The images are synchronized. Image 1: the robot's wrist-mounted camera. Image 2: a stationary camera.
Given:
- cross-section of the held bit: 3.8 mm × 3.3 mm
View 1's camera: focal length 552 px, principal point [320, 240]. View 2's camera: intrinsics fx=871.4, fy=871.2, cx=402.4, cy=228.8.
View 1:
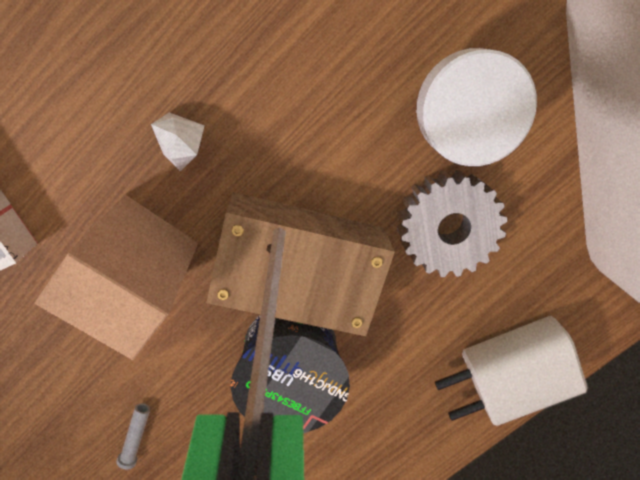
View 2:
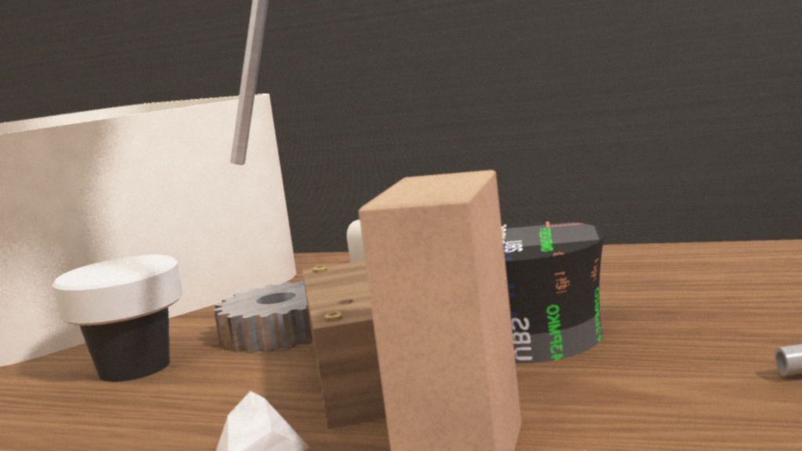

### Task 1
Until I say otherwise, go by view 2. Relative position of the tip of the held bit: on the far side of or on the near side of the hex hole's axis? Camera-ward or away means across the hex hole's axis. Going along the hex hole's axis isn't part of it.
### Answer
near side

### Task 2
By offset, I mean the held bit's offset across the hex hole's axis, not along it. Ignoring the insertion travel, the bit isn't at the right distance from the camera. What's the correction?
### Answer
Move it farther from the camera.

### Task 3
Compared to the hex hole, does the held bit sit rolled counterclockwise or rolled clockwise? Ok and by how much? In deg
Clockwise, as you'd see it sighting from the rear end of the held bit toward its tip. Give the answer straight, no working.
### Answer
13 degrees counterclockwise

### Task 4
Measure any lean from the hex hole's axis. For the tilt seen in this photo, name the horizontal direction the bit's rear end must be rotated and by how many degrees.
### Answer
Left, 17°

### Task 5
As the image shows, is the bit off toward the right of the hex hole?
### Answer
No

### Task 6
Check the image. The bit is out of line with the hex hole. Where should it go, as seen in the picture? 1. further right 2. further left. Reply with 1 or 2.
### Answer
1
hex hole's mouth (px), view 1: [272, 248]
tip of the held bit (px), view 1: [279, 232]
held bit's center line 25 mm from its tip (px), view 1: [271, 291]
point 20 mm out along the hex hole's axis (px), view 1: [270, 271]
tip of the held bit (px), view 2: [237, 163]
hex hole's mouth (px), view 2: [345, 302]
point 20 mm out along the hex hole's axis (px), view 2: [335, 229]
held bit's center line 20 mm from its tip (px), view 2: [248, 84]
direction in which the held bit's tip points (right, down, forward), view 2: [-0.17, 0.97, 0.15]
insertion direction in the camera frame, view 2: [0.12, 0.97, 0.20]
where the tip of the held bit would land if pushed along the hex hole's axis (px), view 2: [262, 317]
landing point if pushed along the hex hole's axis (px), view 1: [281, 191]
